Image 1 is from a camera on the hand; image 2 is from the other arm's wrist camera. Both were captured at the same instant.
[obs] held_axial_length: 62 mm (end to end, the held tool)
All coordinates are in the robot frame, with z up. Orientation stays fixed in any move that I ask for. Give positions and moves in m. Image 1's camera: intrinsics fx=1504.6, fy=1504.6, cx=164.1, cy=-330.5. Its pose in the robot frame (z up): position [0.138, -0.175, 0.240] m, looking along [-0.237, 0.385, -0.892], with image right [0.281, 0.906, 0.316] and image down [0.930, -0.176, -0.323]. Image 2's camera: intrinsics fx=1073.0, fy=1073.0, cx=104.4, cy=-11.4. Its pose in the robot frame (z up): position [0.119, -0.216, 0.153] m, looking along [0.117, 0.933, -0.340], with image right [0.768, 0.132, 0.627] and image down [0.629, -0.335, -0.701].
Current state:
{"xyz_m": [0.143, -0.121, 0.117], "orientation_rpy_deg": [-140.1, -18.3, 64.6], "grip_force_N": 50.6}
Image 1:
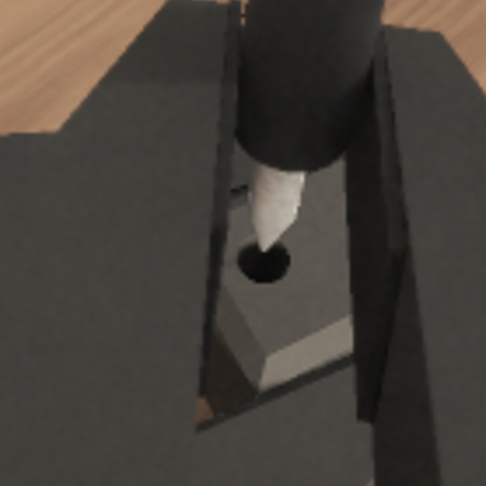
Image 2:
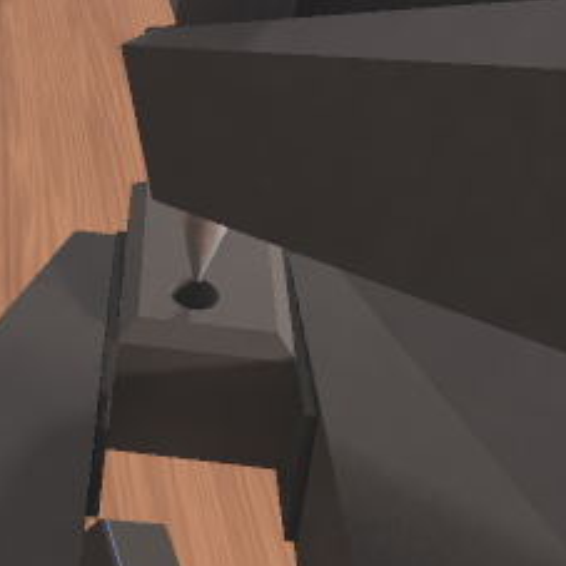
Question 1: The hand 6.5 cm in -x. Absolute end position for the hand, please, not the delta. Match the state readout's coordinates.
[0.078, -0.121, 0.117]
